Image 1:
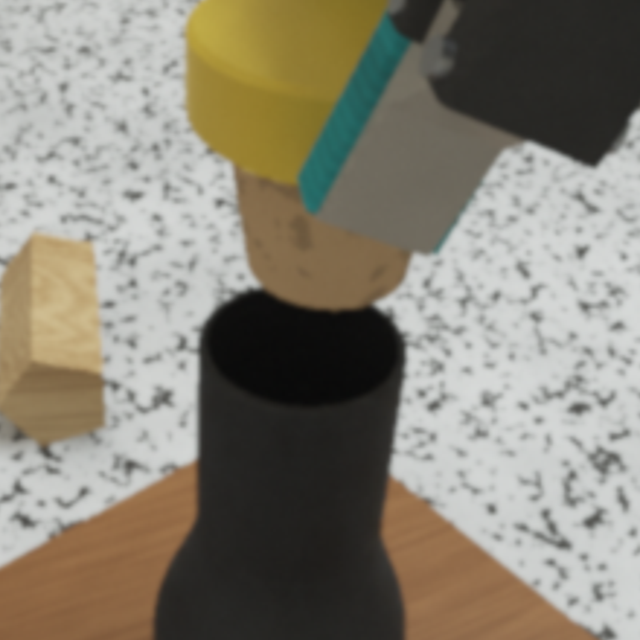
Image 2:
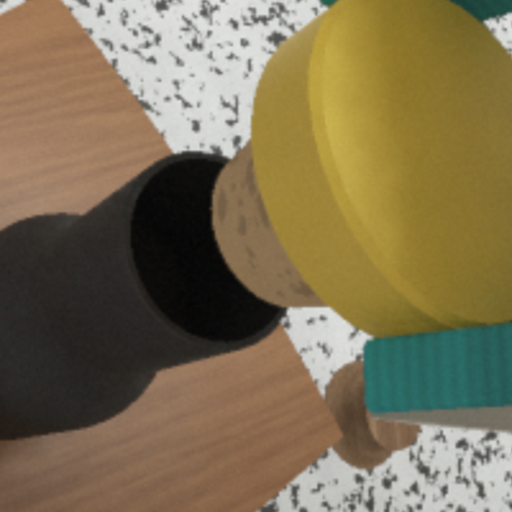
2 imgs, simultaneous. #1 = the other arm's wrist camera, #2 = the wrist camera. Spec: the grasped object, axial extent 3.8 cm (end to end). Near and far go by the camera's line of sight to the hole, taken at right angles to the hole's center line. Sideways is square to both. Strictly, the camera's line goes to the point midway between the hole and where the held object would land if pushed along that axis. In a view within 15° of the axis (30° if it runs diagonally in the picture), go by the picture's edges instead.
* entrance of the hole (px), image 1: (303, 342)
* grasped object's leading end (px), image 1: (327, 259)
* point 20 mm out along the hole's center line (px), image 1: (310, 235)
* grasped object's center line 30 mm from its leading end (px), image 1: (340, 77)
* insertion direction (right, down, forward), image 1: [0.01, 0.73, 0.68]
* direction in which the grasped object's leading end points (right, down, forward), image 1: [0.01, 0.73, 0.69]
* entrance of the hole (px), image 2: (214, 248)
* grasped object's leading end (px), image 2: (282, 225)
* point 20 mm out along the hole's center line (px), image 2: (283, 215)
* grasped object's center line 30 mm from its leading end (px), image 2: (415, 166)
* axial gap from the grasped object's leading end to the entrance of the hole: 15.6 mm
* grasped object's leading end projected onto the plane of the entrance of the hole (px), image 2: (229, 250)
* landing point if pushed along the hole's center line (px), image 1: (320, 341)

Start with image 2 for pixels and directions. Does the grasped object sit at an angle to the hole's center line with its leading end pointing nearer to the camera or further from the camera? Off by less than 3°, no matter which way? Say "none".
none

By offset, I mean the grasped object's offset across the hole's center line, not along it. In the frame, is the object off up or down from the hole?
down

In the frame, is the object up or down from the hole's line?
It's down from the line in the frame.

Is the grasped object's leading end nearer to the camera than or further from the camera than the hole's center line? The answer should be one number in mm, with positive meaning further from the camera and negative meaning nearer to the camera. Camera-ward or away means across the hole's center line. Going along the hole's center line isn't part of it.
2.5

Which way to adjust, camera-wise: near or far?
Near.
